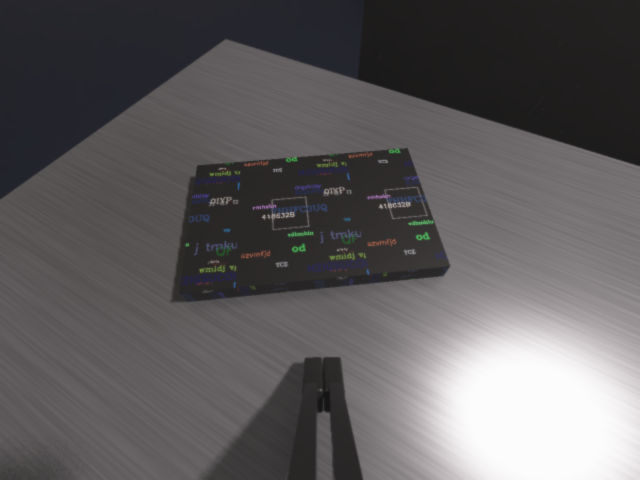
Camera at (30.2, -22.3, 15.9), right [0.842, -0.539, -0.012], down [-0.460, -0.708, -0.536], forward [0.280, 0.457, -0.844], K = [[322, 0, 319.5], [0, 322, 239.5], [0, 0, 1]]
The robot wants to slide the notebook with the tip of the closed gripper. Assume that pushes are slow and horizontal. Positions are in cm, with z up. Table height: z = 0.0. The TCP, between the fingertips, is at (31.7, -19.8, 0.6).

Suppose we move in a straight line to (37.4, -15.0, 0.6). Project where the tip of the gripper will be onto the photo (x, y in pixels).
(361, 235)

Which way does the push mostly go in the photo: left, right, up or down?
up

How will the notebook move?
It slides, and turns counterclockwise by about 20° (seen from above).
